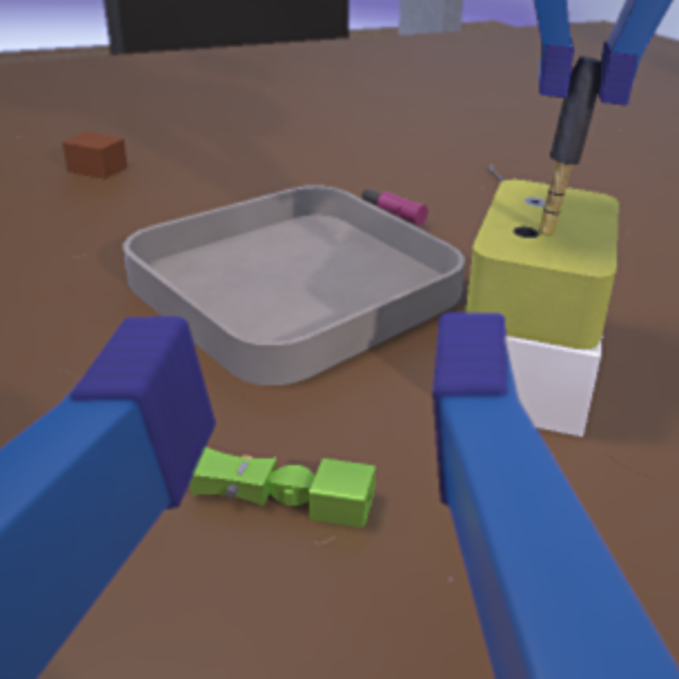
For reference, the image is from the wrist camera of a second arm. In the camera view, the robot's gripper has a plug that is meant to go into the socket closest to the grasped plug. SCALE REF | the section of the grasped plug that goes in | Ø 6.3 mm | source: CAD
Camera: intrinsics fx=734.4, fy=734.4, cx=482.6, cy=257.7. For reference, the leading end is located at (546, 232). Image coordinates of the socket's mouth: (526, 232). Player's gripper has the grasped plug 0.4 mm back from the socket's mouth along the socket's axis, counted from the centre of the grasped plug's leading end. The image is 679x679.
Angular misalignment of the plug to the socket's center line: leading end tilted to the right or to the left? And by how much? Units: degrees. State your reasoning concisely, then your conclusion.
Leading end at (546, 232)
50 mm back along its center line: (578, 106)
If it were straight, that would be at (566, 106)
The difference has a component of 11.5 px to the right
At about 2.81 px/mm, that's 11.5 / 2.81 = 4.1 mm
Its upper end leans asin(4.1 / 50) = 5° that way, so its leading end points to the left
Answer: Left, 5°
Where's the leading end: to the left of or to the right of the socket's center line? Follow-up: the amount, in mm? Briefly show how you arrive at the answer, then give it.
Leading end at (546, 232), socket at (526, 232)
Gap along the axis ≈ 0.4 mm
Pushed straight in, it lands at (546, 233)
Its miss has a component of 19.7 px to the right
Scale that way ≈ 2.59 px/mm
Offset = 19.7 / 2.59 = 7.6 mm
Answer: Right, 7.6 mm
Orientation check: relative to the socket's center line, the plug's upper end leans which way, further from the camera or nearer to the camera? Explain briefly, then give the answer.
If it were straight, the plug would be seen about 65° from end-on
It's seen about 69° from end-on
Its upper end leans 69 - 65 = 4° further from the camera, so its leading end points nearer to the camera
Answer: Further
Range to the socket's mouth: 28.4 cm
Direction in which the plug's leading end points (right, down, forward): [-0.19, 0.89, 0.41]
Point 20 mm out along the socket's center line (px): (533, 184)
